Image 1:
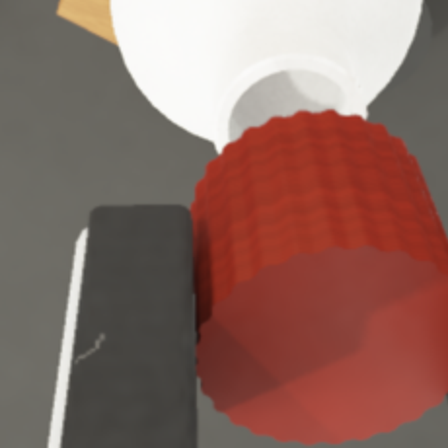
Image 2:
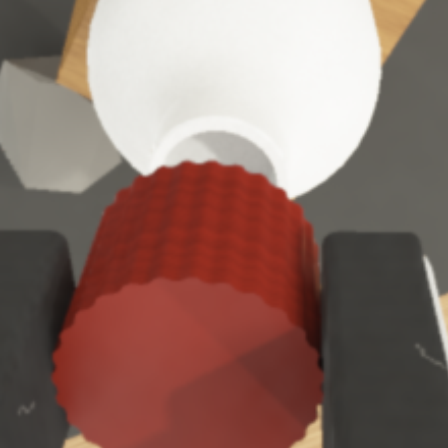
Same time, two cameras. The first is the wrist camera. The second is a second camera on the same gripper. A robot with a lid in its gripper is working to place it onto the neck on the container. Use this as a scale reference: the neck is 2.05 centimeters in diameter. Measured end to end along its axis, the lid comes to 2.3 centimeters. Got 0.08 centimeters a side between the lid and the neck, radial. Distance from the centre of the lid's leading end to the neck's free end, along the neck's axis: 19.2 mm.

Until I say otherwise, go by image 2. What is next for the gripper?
It's lined up and straight, so push it straight on.
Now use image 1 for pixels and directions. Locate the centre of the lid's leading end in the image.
(306, 214)
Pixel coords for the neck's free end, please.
(290, 128)
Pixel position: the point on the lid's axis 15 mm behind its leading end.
(323, 301)
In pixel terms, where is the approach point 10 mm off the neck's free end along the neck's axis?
(298, 169)
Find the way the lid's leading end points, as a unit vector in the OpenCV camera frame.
[-0.02, -0.70, 0.72]
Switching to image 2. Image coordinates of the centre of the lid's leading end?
(207, 259)
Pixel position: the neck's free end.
(218, 184)
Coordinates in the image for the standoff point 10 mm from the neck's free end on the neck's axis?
(213, 221)
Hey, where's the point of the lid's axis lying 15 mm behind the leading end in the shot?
(196, 337)
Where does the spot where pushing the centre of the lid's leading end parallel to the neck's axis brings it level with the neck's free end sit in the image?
(218, 183)
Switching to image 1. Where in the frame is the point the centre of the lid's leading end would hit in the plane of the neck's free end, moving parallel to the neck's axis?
(289, 129)
